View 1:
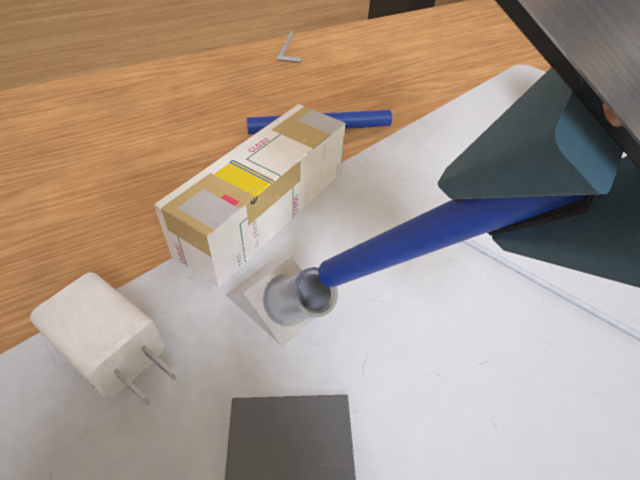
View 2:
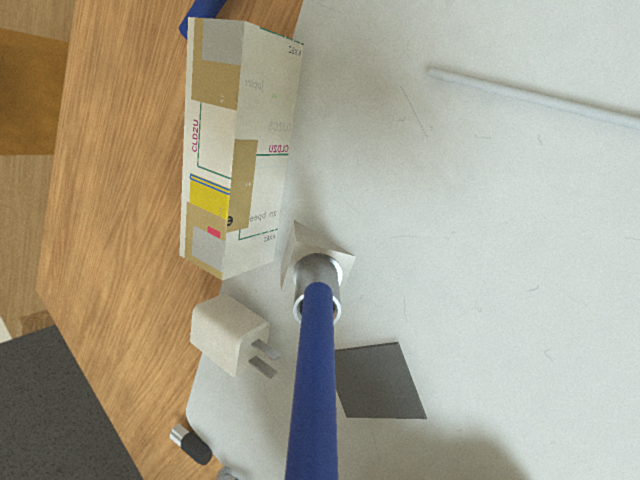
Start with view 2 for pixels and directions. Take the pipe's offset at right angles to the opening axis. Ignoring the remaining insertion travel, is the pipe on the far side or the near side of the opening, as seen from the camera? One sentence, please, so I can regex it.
It is on the near side.
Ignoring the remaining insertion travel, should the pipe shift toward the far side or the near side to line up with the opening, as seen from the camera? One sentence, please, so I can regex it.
It should shift toward the far side.
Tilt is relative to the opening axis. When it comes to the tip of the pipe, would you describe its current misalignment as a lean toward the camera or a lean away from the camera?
Away
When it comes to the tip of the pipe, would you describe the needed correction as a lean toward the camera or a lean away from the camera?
Toward
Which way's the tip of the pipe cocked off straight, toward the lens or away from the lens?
Away
